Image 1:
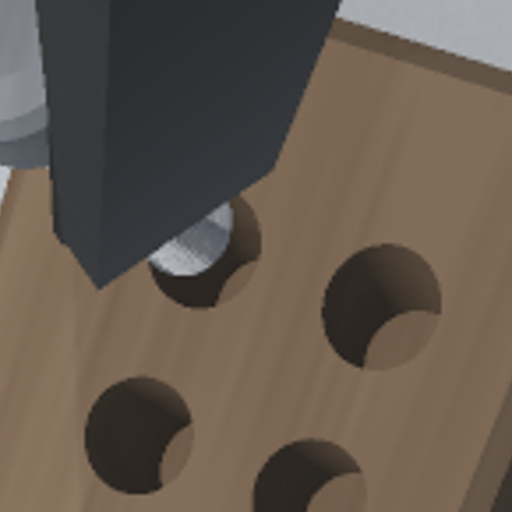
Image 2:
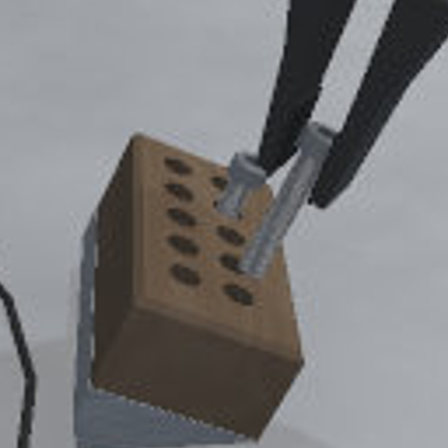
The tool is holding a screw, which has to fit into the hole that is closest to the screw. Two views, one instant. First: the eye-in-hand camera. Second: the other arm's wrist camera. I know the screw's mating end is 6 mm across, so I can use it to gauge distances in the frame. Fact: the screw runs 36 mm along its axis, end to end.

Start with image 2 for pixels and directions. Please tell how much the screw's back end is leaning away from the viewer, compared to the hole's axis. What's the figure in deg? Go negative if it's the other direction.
0
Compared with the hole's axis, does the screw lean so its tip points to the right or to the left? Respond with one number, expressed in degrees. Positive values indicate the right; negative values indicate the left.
0
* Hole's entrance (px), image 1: [203, 246]
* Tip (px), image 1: [186, 226]
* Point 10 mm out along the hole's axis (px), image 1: [167, 207]
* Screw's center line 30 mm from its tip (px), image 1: [37, 60]
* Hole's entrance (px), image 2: [238, 294]
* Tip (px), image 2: [249, 270]
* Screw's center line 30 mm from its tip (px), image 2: [314, 155]
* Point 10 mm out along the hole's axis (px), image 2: [259, 258]
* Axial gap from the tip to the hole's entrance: 6.3 mm
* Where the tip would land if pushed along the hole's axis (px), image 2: [237, 293]
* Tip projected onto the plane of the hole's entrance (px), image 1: [208, 250]
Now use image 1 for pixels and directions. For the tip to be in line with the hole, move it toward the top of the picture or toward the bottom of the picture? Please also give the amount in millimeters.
Up, 0.2 mm
